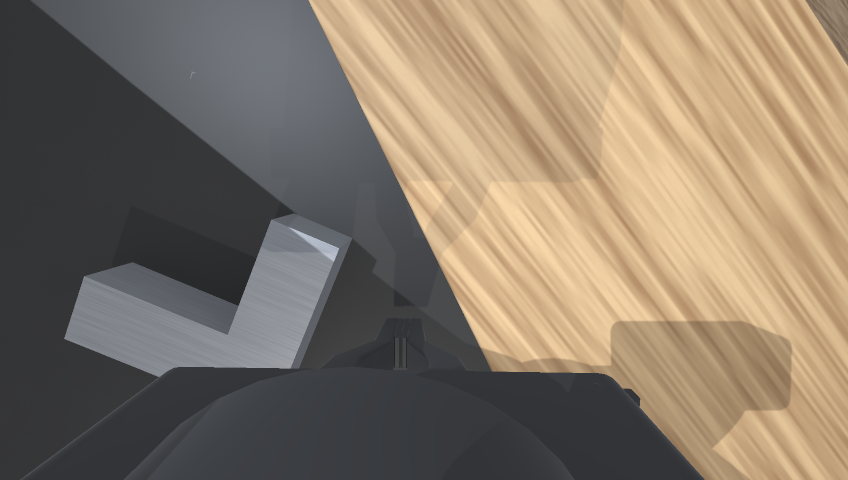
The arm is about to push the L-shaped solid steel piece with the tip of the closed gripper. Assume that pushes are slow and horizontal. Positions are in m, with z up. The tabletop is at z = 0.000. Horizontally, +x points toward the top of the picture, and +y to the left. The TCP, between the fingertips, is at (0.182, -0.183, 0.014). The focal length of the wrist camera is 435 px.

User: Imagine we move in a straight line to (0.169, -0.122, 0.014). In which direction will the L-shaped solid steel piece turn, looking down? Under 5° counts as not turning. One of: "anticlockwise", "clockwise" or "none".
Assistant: clockwise

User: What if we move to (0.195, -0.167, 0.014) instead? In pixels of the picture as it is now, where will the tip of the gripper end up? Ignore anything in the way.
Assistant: (363, 300)

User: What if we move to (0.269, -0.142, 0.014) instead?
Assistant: (291, 104)

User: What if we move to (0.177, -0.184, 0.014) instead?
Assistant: (405, 344)

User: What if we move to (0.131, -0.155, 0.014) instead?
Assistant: (338, 449)
